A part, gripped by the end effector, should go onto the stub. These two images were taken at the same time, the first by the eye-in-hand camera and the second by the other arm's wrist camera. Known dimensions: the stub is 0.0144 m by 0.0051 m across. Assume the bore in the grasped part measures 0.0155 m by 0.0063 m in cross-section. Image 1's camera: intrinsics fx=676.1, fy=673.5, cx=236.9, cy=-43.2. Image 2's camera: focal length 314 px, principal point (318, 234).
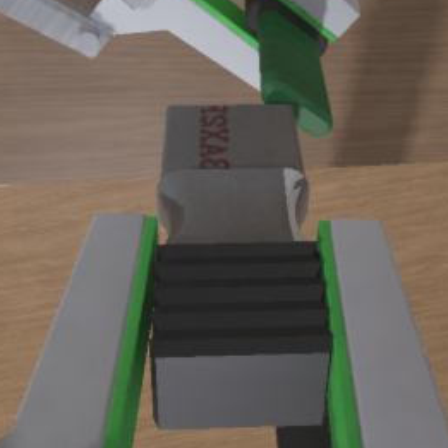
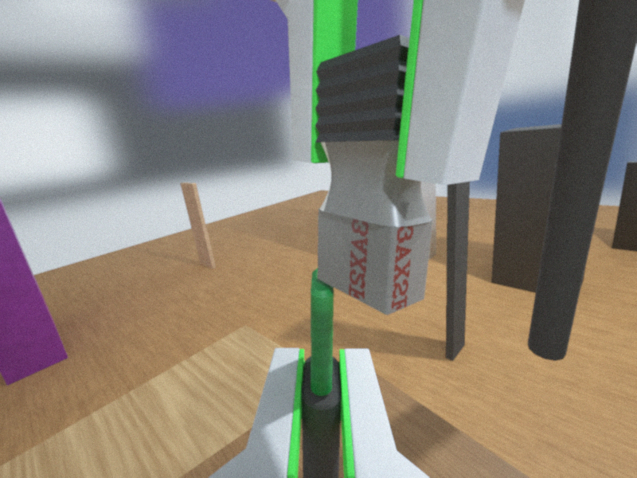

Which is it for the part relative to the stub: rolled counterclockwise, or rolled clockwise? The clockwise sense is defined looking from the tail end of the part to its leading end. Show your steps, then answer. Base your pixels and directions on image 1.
Across its leading end, its midline runs from (167, 132) to (290, 130)
Matched to the stub, that would run from (179, 100) to (276, 160)
So it's rolled about 38° counterclockwise
Final answer: counterclockwise
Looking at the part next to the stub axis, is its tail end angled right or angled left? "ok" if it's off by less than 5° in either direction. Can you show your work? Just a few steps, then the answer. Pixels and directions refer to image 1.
Leading end at (229, 131)
30 mm back along its center line: (236, 287)
If it were straight, that would be at (225, 278)
The difference has a component of 10.4 px right
At about 8.01 px/mm, that's 10.4 / 8.01 = 1.3 mm
Its tail end leans asin(1.3 / 30) = 2° that way, so its leading end points left
Final answer: ok
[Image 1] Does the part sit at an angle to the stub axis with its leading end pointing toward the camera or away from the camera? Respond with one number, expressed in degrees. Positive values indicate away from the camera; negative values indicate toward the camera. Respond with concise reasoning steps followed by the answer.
Leading end at (229, 131)
30 mm back along its center line: (236, 287)
If it were straight, that would be at (225, 278)
The difference has a component of 9.5 px away from the camera
At about 5.99 px/mm, that's 9.5 / 5.99 = 1.6 mm
Its tail end leans asin(1.6 / 30) = 3° that way, so its leading end points toward the camera
Final answer: -3
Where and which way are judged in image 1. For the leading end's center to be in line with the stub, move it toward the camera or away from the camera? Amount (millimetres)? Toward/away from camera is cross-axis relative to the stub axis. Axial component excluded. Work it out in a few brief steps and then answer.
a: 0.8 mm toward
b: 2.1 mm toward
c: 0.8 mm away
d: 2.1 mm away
Image 1: leading end at (229, 131), stub at (297, 113)
Image 2: leading end at (367, 288), stub at (322, 277)
Let g be the gap along the axis, d the offset away from image 1's camera, and s the offset to the right in image 1
s ≈ -11.5 mm
In image 1 it looks 1.6 mm out along the axis: 0.58 g + 0.81 d + 0.07 s = 1.6
In image 2 it looks -2.1 mm out along the axis: 0.9 g + 0.3 d + 0.33 s = -2.1
Solving: g = 1.2 mm, d = 2.1 mm
Final answer: b
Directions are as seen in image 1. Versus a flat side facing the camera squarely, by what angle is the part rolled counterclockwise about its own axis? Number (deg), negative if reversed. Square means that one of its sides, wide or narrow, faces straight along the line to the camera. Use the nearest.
-3
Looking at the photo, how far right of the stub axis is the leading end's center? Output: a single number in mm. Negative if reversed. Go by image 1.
-11.5
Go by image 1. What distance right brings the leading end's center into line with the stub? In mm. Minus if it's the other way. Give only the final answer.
11.5
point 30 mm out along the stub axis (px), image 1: (317, 254)
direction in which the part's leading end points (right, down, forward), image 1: [-0.04, -0.42, 0.91]
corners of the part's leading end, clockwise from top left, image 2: (315, 278), (352, 268), (426, 299), (387, 316)
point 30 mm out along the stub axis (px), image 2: (323, 142)
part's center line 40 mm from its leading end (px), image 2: (379, 77)
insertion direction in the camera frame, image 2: [0.00, 0.95, 0.32]
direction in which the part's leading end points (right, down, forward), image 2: [-0.01, 0.97, 0.25]
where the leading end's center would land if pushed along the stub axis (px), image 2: (366, 293)
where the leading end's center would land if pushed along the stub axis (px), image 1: (229, 127)
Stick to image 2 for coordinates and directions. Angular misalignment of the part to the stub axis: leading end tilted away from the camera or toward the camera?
toward
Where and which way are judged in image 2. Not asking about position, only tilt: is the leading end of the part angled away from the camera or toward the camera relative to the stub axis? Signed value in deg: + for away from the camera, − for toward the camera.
-4
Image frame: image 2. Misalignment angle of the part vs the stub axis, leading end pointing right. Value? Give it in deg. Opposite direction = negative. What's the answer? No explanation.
0
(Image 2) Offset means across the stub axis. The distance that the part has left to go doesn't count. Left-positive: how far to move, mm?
9.8 mm
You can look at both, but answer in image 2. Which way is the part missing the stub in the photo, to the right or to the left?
It's missing it to the right.
